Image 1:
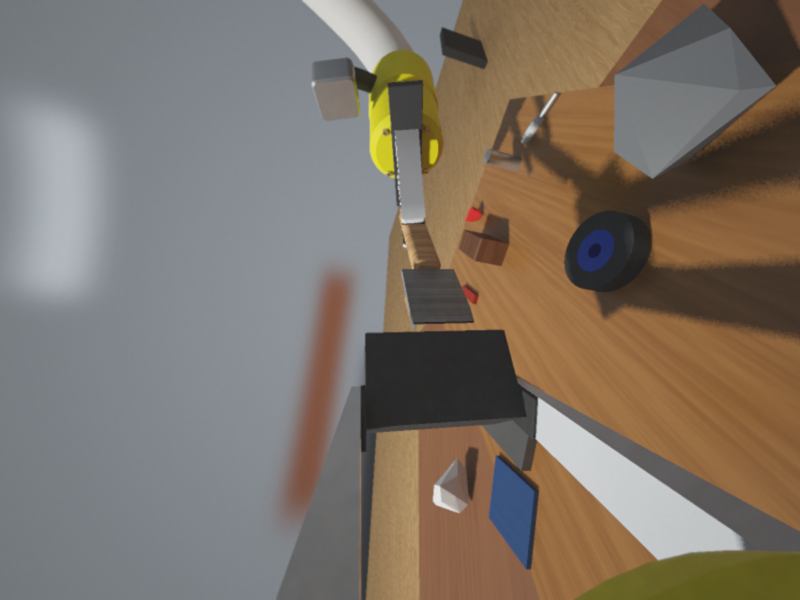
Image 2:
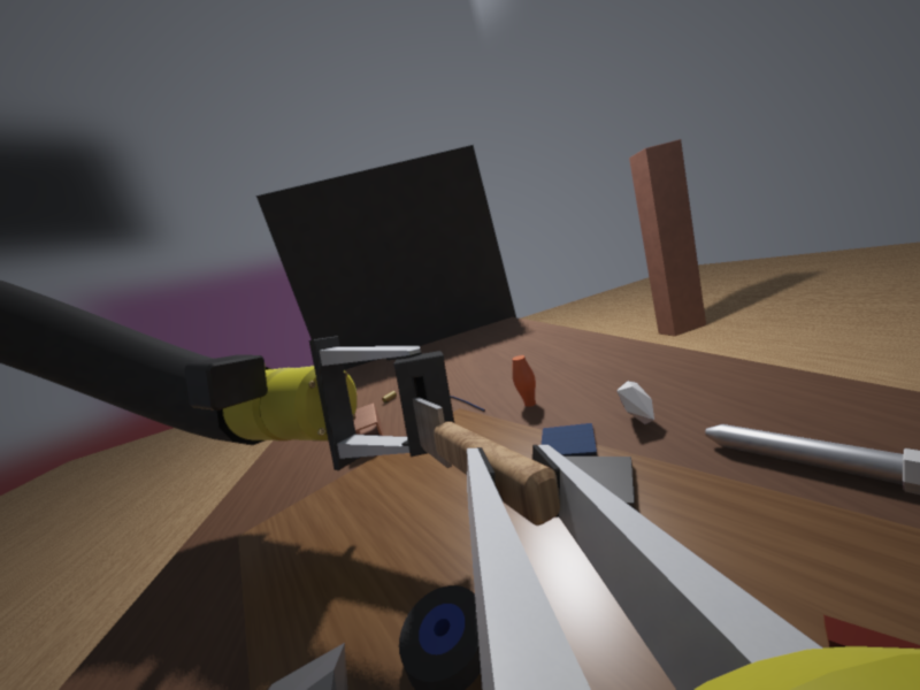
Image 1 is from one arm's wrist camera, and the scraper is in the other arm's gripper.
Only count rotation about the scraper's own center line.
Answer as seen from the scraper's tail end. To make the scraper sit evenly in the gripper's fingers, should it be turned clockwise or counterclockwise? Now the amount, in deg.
clockwise, 10°

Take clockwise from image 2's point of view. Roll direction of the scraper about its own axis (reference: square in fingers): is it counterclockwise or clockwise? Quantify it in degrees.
counterclockwise, 10°

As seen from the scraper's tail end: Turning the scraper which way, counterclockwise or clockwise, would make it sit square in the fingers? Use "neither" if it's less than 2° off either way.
clockwise
